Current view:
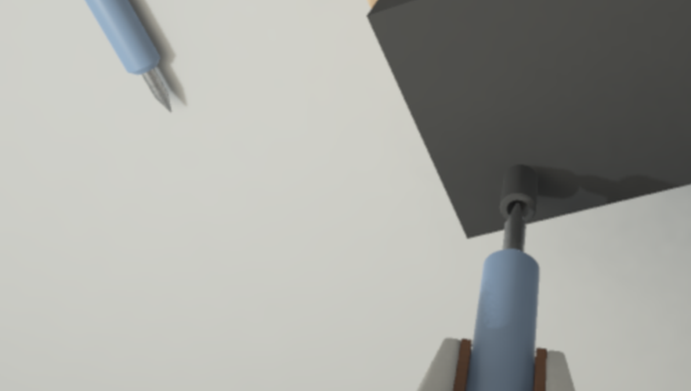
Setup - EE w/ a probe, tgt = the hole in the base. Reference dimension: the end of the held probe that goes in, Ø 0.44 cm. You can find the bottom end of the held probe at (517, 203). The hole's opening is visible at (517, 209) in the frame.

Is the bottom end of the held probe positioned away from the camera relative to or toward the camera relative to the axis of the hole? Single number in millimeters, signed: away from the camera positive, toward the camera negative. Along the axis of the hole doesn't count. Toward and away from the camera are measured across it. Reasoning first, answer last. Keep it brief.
Tip at (517, 203), hole at (517, 209)
Gap along the axis ≈ 1.1 mm
Pushed straight in, it lands at (518, 200)
Its miss has a component of 8.6 px toward the camera
Scale that way ≈ 3.9 px/mm
Offset = 8.6 / 3.9 = 2.2 mm
Answer: -2.2

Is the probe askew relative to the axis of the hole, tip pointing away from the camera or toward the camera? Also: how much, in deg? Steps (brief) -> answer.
If it were straight, the probe would be seen about 34° from end-on
It's seen about 44° from end-on
Its rear end leans 44 - 34 = 10° away from the camera, so its tip points toward the camera
Answer: Toward, 10 deg

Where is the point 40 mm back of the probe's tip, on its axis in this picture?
(501, 369)

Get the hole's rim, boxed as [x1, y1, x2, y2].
[506, 199, 529, 218]

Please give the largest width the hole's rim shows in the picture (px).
23 px

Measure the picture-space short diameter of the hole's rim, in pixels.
19 px

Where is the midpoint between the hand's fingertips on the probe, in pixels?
(502, 355)

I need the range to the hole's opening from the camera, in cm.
16.5 cm

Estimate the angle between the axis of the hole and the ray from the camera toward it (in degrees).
35 deg

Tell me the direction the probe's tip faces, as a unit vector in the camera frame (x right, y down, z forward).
[0.12, -0.59, 0.80]

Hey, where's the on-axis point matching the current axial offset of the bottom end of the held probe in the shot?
(517, 212)

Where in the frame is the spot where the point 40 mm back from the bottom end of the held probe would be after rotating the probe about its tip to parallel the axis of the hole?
(504, 341)
